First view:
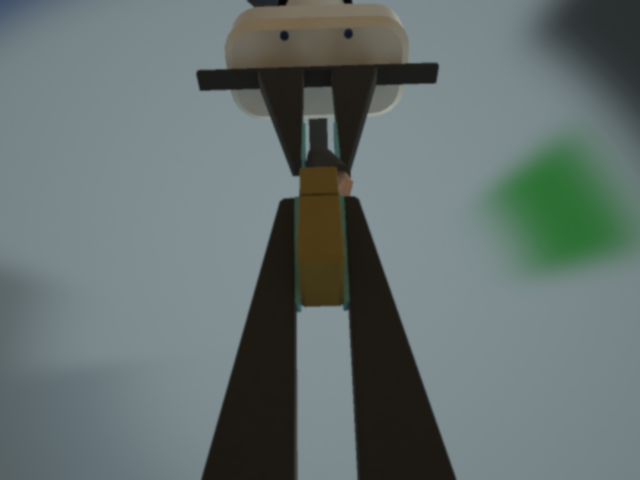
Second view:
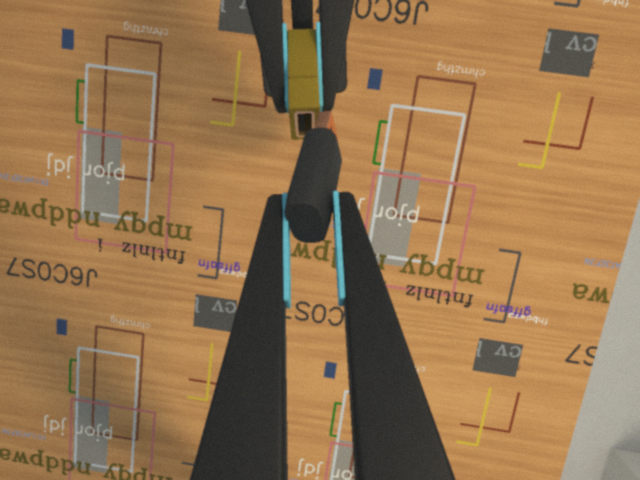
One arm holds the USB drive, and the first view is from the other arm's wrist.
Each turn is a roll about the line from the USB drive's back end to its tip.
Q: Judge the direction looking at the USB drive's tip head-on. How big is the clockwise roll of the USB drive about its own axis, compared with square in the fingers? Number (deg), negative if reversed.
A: 13

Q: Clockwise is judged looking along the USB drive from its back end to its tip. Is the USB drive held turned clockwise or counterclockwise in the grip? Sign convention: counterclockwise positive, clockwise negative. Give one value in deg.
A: 13
